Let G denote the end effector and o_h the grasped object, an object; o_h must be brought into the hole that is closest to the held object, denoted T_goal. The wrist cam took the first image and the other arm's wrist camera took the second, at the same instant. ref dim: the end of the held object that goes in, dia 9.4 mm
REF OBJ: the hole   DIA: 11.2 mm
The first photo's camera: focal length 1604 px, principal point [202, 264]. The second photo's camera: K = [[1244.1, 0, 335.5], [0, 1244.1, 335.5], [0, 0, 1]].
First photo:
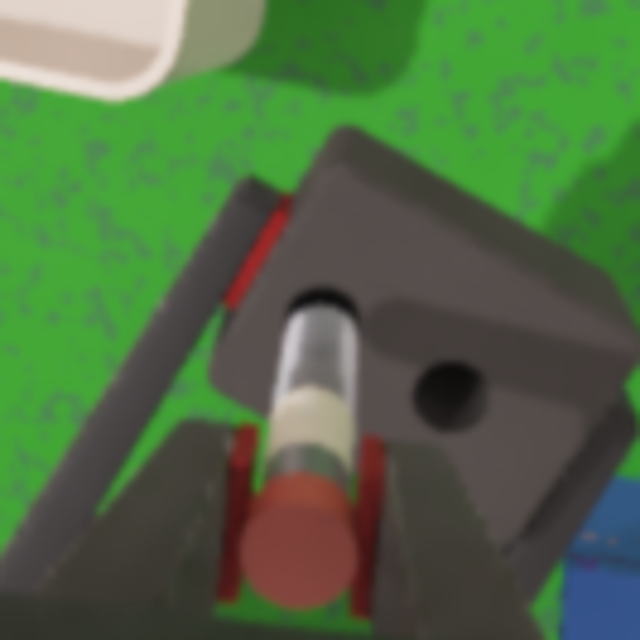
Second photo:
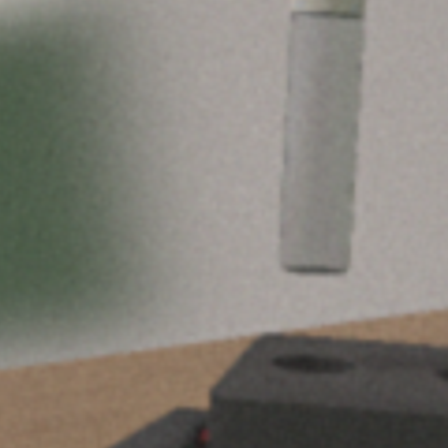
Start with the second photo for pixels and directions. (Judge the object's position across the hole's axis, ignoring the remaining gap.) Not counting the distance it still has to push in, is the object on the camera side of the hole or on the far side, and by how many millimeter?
On the far side, 1.8 mm.

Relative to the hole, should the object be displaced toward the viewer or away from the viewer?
Toward the viewer
